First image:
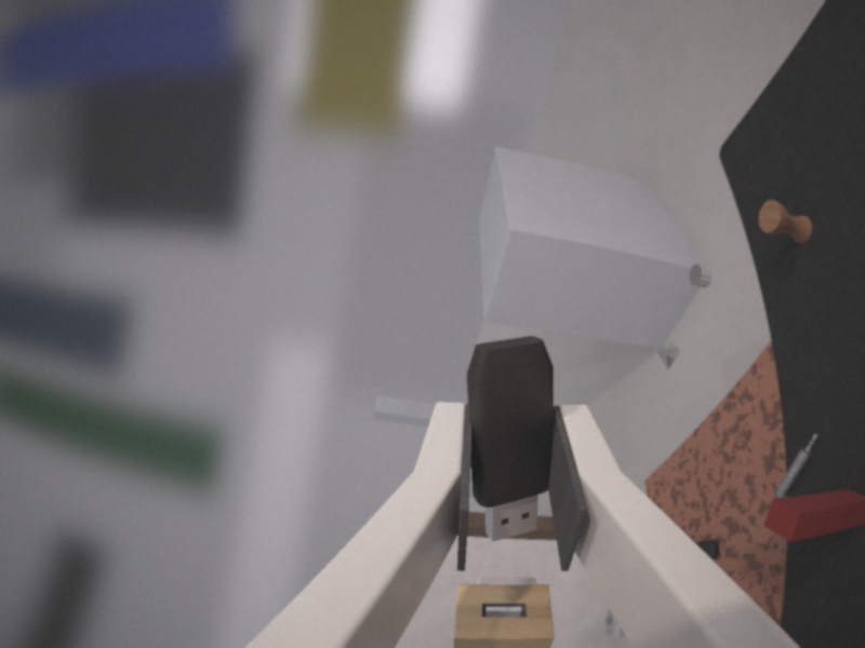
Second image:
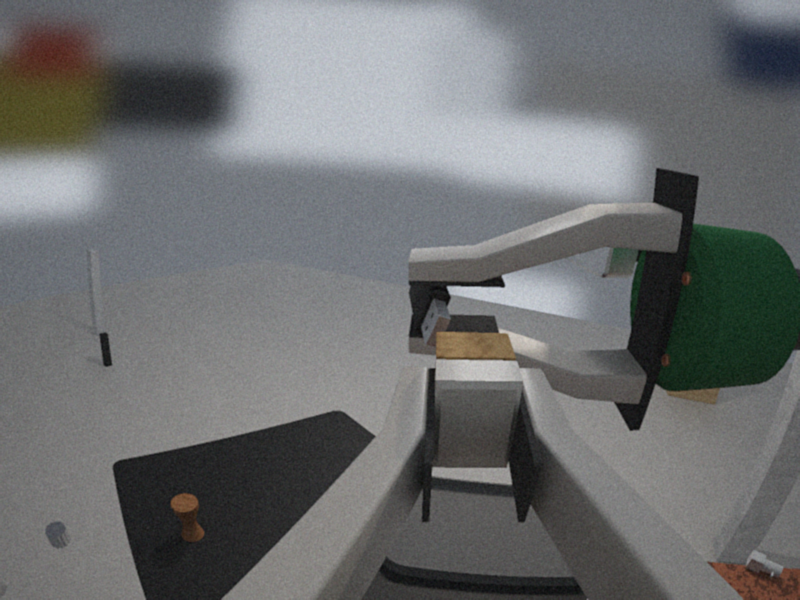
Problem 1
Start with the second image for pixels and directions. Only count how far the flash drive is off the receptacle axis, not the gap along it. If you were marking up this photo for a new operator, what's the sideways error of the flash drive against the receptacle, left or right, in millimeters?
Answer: Left, 8.6 mm
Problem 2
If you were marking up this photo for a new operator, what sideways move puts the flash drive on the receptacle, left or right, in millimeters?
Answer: Right, 8.6 mm
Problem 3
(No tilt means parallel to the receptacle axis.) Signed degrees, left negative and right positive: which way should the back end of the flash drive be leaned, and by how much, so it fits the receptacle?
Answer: +8°
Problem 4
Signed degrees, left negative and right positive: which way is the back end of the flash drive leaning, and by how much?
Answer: -8°
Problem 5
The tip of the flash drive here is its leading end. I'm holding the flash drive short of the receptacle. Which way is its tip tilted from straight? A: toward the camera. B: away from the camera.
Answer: B
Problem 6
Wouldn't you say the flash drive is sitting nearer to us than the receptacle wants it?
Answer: Yes
